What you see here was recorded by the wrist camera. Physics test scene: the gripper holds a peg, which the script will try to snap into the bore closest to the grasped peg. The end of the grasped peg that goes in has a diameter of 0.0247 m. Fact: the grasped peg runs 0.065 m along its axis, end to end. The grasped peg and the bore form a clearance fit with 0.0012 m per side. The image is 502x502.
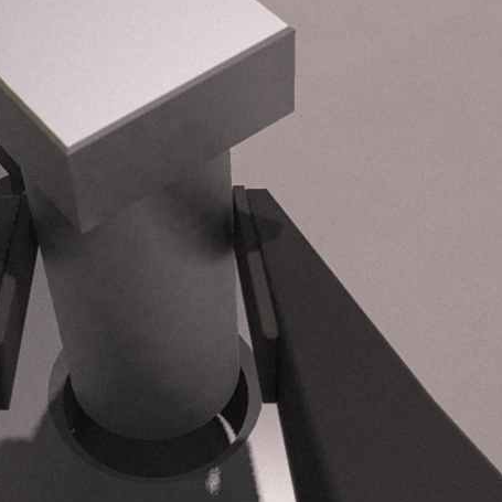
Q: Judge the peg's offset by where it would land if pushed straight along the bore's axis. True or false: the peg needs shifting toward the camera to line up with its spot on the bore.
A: True
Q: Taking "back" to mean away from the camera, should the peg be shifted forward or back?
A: forward
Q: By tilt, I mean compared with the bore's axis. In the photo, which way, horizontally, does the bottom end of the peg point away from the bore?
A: Right
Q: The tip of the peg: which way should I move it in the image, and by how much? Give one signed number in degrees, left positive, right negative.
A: 3°
